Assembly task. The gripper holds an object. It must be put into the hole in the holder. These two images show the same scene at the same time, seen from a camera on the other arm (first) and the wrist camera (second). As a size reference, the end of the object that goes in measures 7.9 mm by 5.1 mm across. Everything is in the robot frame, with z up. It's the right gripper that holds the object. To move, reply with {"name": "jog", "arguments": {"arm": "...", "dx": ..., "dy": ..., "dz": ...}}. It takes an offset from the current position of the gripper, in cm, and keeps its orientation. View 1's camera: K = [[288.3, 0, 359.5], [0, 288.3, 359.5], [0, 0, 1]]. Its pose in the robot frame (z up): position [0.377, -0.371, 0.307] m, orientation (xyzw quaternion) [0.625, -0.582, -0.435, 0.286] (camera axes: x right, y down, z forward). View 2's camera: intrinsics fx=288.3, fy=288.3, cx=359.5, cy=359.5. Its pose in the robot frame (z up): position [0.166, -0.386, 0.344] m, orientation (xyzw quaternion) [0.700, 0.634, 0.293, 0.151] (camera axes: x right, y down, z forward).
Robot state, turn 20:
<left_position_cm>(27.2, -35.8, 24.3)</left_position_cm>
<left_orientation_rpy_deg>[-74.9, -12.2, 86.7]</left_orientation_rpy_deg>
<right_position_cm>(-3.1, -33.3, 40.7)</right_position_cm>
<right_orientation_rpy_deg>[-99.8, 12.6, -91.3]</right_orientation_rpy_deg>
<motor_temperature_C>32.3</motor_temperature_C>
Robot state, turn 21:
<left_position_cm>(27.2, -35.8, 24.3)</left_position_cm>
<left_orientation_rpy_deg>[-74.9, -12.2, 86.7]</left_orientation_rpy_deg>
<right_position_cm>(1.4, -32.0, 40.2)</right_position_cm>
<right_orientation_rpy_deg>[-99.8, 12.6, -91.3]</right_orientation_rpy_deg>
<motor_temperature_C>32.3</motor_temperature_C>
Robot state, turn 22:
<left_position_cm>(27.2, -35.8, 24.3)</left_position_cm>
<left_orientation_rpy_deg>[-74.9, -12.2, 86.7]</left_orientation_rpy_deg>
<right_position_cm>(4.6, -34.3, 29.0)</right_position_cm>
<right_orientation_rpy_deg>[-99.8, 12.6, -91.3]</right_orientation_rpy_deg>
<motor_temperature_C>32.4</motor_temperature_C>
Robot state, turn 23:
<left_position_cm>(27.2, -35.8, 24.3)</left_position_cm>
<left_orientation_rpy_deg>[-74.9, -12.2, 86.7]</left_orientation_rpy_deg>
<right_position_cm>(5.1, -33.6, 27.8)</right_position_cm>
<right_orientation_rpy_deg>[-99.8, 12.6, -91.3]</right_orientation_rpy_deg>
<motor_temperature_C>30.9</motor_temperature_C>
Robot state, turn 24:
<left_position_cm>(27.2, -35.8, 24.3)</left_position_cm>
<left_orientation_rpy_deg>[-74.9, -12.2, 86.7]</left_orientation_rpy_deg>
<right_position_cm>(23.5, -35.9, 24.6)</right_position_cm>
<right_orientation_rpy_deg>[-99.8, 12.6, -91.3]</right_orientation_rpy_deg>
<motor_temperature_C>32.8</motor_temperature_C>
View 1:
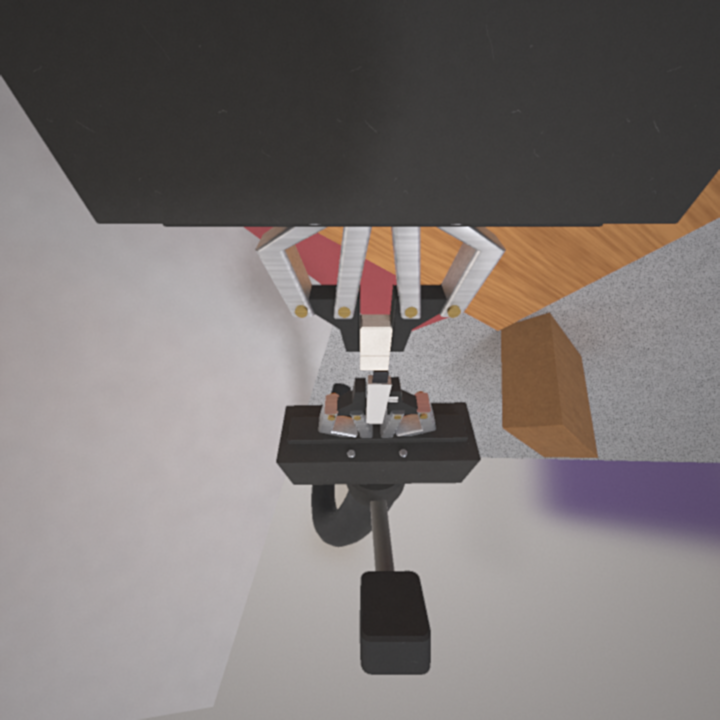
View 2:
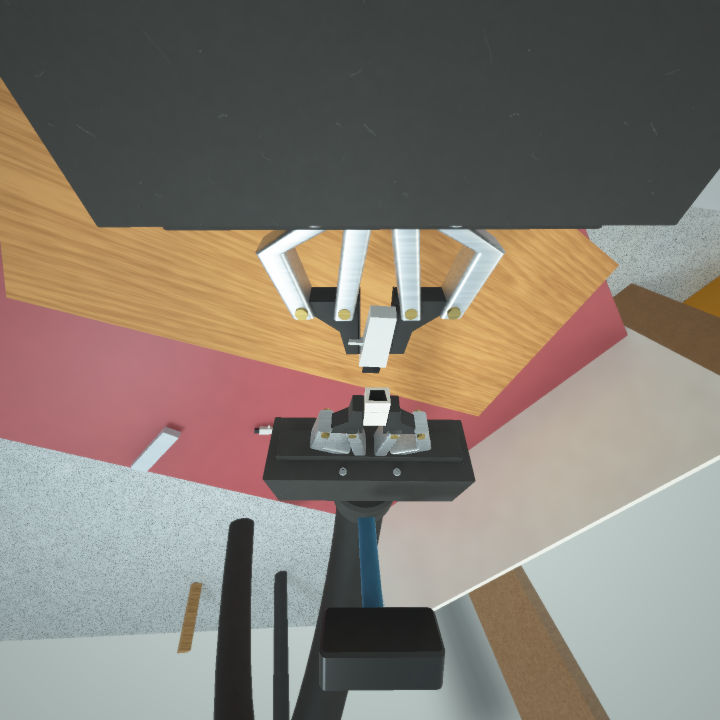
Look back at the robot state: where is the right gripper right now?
(23.5, -35.9, 24.6)
